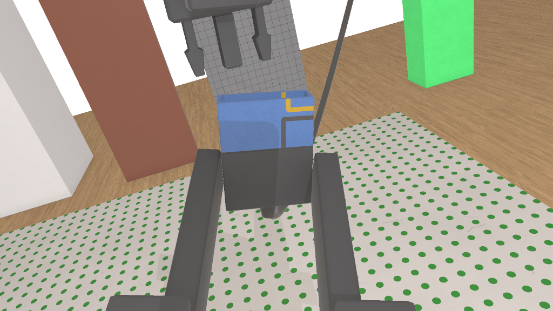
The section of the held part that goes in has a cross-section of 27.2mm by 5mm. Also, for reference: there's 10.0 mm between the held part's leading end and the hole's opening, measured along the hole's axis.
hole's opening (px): (264, 95)
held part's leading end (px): (232, 66)
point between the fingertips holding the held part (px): (216, 5)
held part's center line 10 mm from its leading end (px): (226, 34)
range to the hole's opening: 12.8 cm
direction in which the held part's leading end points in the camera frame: [0.15, 0.88, 0.45]
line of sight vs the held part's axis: 77°
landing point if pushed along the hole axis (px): (234, 97)
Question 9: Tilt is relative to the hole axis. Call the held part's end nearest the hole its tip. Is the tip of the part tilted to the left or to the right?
The tip is tilted to the right.
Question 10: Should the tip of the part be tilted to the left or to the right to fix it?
The tip should be tilted to the left.
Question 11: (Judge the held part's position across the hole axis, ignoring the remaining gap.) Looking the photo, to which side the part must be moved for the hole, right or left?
Right
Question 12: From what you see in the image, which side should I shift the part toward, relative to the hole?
The right
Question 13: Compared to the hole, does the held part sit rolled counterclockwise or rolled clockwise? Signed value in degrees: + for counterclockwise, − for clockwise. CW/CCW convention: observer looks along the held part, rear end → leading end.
10
